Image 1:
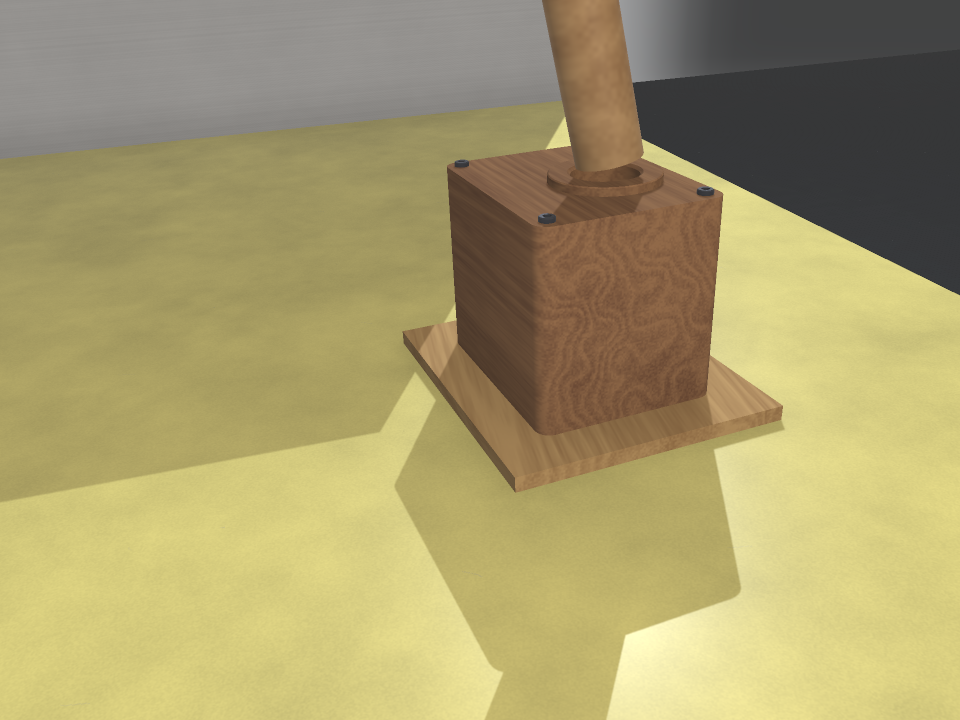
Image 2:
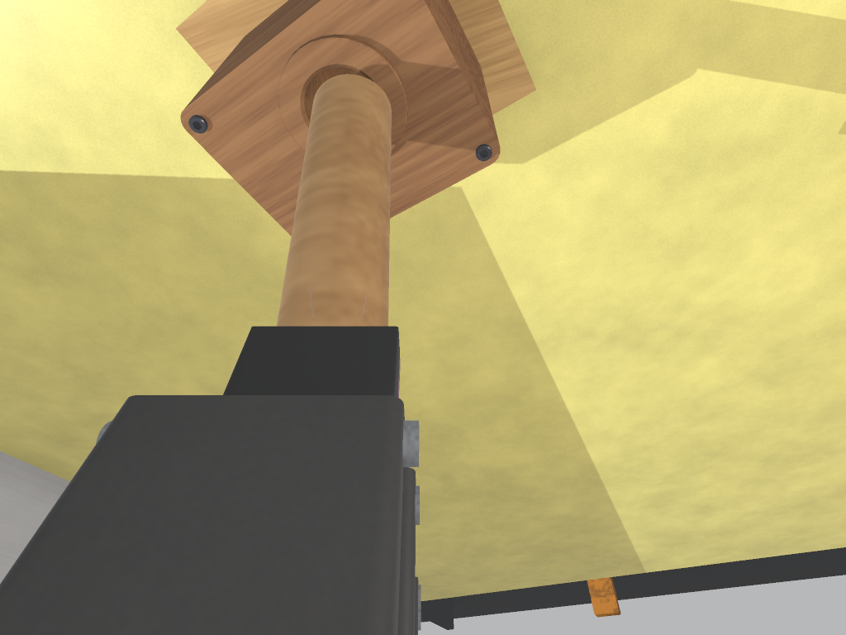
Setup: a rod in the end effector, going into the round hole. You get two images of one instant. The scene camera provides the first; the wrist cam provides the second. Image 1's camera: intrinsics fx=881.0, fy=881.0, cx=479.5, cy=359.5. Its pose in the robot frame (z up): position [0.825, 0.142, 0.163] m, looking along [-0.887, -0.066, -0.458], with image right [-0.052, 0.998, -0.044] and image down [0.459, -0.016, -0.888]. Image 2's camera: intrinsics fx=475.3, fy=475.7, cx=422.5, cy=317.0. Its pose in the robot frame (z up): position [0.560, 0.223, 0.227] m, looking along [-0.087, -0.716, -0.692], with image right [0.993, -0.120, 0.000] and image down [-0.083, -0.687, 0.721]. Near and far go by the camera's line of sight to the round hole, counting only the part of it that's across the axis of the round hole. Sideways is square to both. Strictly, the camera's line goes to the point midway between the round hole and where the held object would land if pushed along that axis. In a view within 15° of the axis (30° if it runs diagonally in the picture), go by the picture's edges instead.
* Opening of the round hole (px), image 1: (605, 171)
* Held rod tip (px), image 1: (609, 159)
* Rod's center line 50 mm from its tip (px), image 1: (580, 2)
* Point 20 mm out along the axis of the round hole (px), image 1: (606, 111)
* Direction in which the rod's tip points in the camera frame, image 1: [0.24, 0.87, 0.44]
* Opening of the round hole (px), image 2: (343, 109)
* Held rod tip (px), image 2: (352, 111)
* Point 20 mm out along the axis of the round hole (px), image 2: (334, 140)
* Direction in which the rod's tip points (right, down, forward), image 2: [-0.03, -0.84, 0.54]
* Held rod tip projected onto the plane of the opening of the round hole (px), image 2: (354, 104)
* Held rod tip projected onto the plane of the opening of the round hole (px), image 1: (608, 173)
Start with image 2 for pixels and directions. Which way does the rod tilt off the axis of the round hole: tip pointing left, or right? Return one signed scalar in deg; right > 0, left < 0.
-5.3
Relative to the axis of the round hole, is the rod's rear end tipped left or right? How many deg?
Right, 5.3 degrees
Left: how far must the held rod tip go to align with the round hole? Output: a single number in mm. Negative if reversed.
2.8
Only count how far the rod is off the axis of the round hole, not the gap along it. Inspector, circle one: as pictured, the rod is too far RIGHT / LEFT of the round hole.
Right
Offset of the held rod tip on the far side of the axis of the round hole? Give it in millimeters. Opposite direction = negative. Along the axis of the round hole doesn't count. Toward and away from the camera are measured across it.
-2.6
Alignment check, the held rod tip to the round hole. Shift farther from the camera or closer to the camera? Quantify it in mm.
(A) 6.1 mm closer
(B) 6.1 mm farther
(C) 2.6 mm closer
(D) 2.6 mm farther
D
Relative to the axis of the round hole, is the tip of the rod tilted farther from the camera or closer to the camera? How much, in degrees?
Closer, 10.1 degrees
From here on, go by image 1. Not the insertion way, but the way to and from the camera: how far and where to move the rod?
3.6 mm farther from the camera
